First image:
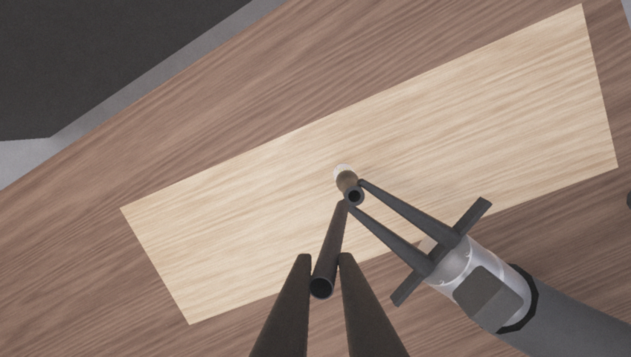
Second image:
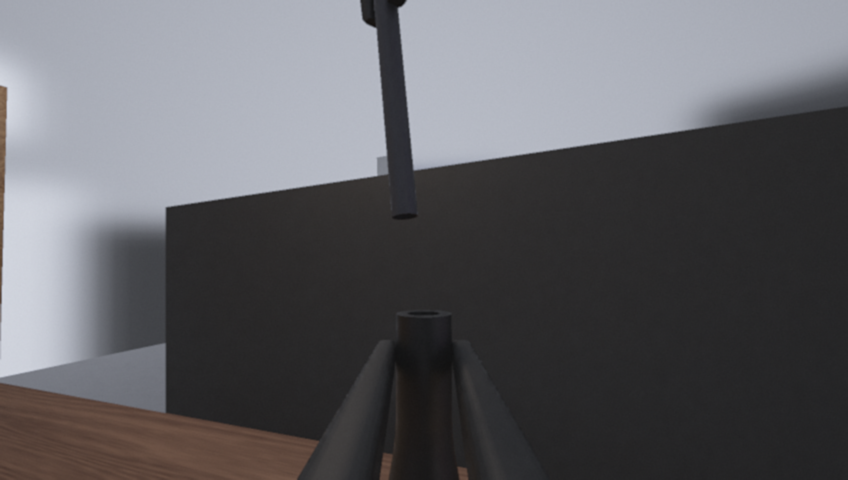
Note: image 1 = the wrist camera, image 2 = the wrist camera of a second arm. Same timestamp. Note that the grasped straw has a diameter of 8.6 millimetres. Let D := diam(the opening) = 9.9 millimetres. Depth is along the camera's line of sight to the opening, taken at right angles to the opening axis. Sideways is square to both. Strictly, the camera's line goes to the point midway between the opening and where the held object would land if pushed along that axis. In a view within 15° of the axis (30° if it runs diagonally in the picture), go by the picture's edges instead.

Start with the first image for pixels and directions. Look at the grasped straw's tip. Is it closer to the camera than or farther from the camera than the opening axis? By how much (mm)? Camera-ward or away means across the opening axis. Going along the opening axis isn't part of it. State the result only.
closer, 5 mm
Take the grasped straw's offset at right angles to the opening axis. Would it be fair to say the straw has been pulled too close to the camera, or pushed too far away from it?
pulled
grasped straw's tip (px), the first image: [342, 205]
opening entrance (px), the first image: [354, 196]
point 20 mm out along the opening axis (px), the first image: [357, 203]
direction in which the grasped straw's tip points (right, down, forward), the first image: [0.17, -0.19, 0.97]
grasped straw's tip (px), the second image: [405, 216]
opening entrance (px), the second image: [423, 313]
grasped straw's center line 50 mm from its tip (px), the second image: [392, 78]
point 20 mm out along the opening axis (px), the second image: [423, 246]
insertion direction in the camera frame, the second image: [0.00, 1.00, -0.06]
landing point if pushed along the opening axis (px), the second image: [404, 309]
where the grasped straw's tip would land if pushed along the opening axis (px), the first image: [339, 195]
